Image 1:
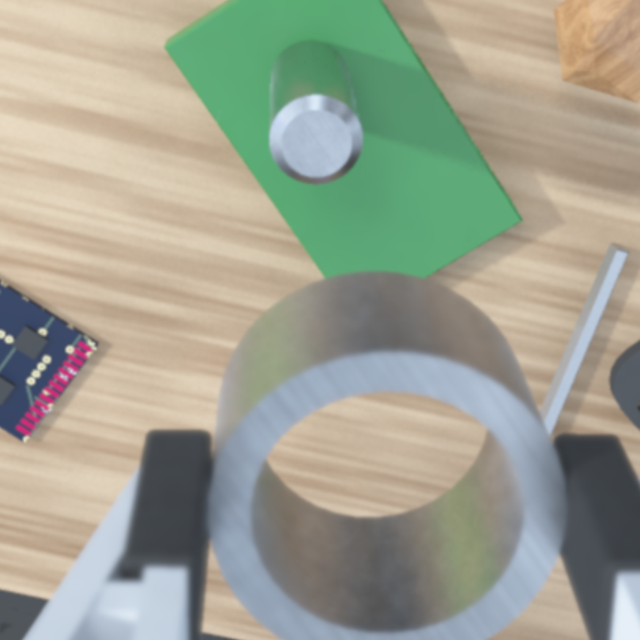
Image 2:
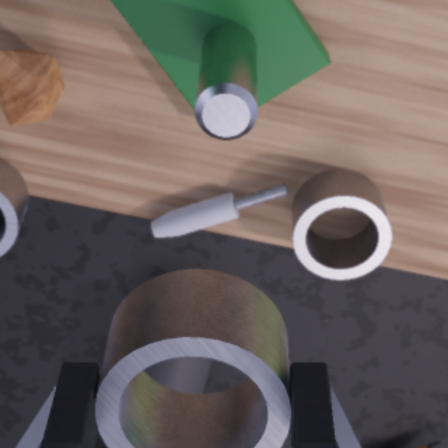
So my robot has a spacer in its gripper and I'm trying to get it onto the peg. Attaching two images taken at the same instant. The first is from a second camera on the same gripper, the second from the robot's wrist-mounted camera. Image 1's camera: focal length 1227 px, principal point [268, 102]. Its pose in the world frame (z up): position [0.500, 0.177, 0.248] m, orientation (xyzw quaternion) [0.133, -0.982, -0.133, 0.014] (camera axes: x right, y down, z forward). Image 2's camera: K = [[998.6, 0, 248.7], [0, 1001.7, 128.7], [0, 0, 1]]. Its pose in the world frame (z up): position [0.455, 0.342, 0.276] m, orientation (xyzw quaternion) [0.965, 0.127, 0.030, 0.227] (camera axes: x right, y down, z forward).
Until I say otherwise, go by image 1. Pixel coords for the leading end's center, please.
[371, 413]
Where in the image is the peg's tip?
[316, 143]
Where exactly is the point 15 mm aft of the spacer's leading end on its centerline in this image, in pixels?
[384, 498]
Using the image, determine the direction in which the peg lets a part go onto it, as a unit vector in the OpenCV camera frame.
[0.01, -0.27, 0.96]
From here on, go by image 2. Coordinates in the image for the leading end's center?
[198, 341]
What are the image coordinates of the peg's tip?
[226, 115]
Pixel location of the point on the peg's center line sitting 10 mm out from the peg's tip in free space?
[225, 133]
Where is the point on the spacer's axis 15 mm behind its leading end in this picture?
[194, 403]
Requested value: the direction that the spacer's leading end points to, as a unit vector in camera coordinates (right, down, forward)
[0.00, -0.46, 0.89]
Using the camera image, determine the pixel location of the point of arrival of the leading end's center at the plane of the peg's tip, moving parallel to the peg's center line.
[214, 115]
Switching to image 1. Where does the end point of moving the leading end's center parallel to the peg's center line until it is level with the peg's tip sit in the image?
[333, 144]
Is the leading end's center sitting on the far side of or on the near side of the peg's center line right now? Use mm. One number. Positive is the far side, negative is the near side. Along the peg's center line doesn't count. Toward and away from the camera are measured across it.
0.5
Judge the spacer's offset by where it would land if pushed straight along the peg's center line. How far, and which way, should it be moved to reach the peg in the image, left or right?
2.8 mm left
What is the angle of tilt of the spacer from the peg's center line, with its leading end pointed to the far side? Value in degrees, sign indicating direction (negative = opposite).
1
